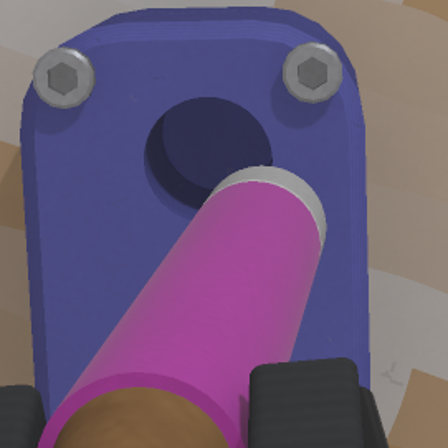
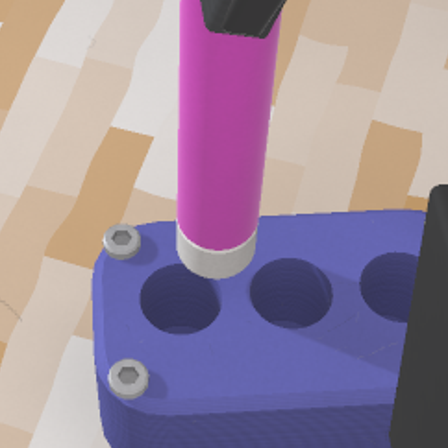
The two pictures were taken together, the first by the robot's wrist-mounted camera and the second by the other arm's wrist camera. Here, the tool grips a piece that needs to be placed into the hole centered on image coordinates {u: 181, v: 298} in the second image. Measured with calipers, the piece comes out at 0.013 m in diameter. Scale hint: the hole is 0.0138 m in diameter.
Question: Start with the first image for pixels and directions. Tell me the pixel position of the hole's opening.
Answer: [208, 160]

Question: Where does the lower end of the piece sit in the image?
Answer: [264, 225]

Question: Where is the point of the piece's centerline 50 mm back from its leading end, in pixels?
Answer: [201, 354]

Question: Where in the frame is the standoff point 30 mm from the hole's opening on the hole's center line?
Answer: [185, 211]

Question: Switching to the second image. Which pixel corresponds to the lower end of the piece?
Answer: [215, 247]

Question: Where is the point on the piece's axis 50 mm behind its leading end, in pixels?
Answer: [227, 64]

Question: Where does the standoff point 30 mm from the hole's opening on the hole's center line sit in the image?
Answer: [181, 194]

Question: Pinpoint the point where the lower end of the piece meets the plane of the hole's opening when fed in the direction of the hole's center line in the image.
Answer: [214, 265]

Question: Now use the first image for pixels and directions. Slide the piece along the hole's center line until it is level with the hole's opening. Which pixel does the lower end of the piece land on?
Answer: [266, 215]

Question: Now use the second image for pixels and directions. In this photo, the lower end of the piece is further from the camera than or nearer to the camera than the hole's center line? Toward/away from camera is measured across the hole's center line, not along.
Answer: Further

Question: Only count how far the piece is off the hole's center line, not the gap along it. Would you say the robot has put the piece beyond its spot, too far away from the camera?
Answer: Yes

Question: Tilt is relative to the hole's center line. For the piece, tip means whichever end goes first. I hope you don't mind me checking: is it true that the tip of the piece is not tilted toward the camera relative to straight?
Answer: Yes

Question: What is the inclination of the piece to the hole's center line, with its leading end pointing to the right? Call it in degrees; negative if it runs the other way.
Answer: -1
